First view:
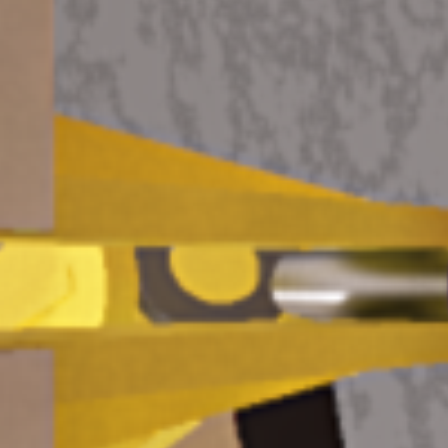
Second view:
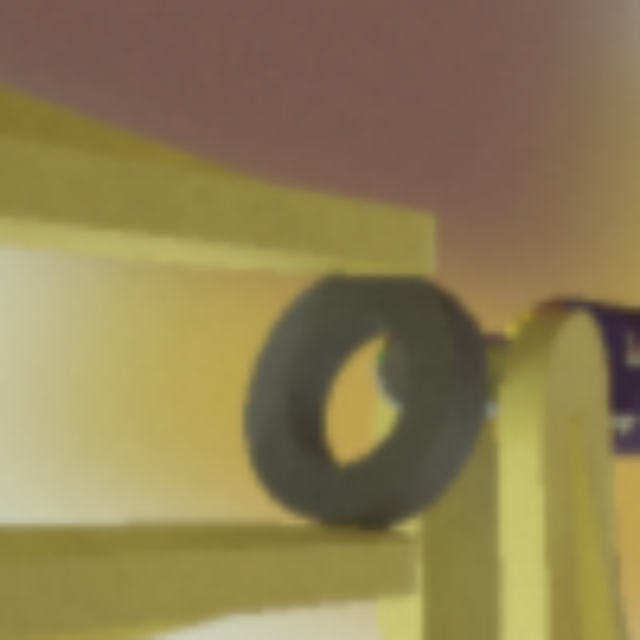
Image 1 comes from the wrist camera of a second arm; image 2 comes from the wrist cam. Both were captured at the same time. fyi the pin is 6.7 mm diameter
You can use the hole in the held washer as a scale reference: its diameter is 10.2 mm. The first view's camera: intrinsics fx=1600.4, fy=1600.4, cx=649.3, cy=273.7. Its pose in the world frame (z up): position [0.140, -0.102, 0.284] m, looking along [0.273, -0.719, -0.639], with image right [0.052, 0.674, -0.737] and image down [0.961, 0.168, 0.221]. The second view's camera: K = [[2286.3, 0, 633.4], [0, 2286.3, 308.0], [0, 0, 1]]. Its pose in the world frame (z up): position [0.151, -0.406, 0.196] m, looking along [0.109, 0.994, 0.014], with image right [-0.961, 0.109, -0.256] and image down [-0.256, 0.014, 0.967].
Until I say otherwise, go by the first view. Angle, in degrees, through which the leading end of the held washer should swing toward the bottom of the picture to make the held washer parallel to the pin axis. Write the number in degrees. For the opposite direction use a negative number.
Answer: 17.6

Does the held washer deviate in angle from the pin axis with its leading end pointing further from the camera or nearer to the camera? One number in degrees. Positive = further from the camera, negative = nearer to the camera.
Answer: -14.8

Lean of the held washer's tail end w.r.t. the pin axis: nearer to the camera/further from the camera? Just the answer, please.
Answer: Further

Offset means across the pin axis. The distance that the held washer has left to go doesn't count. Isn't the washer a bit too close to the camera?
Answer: Yes

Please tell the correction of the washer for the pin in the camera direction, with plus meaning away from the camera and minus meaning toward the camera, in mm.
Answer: +2.5 mm
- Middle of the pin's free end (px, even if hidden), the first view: [298, 283]
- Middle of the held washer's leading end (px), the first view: [218, 256]
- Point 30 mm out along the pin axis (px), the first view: [168, 282]
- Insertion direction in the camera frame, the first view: [0.66, 0.00, -0.75]
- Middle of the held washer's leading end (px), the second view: [385, 405]
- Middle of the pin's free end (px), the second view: [414, 370]
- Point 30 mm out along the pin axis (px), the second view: [234, 360]
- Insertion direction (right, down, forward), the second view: [0.27, 0.05, 0.96]
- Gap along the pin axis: 12.3 mm
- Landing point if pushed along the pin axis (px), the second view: [448, 406]
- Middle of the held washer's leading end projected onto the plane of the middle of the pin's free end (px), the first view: [276, 255]

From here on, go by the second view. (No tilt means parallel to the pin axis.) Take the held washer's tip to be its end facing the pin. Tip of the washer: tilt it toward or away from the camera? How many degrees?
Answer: Away, 18.0°

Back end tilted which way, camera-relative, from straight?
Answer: Away from the camera.
